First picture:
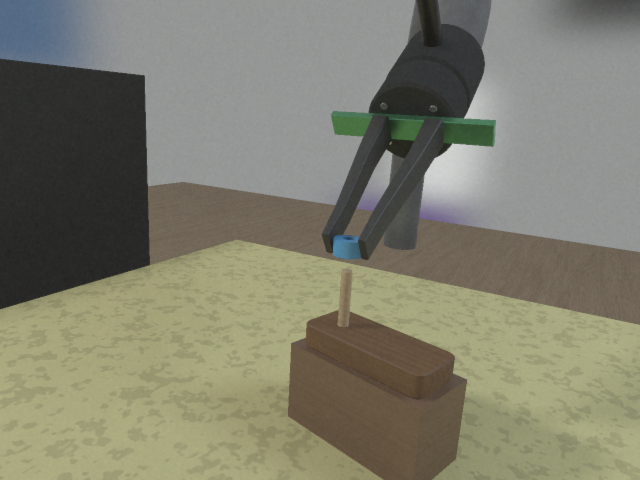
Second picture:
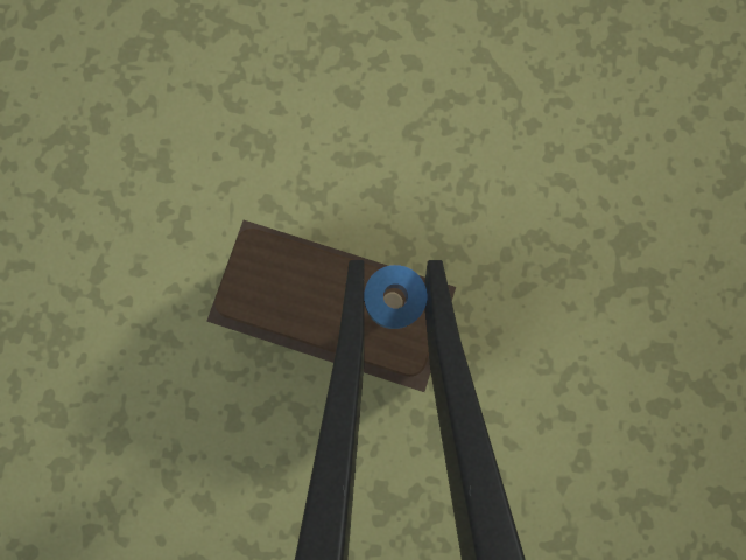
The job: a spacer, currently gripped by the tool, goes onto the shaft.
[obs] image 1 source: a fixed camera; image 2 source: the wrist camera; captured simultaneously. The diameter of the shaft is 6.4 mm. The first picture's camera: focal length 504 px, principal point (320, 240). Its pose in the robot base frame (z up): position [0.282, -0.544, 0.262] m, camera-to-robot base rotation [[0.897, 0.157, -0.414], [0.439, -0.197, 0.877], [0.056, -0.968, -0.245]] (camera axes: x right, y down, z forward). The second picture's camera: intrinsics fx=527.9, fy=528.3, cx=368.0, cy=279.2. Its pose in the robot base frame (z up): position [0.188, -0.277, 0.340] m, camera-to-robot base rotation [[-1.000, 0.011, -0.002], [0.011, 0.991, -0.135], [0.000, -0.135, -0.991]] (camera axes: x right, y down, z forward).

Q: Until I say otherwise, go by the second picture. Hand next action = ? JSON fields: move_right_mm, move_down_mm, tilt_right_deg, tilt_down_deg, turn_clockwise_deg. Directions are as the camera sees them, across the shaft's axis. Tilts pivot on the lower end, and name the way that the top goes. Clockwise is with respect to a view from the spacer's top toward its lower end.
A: {"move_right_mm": 0.0, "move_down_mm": 0.0, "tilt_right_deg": 0, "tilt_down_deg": 0, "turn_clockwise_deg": 0}
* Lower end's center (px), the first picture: (348, 255)
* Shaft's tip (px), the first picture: (347, 270)
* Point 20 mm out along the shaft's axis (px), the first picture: (349, 235)
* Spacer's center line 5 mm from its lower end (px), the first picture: (348, 246)
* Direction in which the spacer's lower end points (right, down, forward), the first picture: [-0.06, 0.97, 0.24]
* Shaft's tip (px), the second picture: (392, 302)
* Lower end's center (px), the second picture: (393, 299)
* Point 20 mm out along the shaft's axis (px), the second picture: (395, 295)
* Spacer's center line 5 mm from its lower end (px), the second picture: (394, 297)
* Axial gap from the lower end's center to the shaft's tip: 9 mm
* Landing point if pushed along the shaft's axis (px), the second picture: (392, 302)
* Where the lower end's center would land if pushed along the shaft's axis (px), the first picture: (347, 270)
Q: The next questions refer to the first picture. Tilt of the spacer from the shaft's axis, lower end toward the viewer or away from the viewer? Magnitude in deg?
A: 0 deg
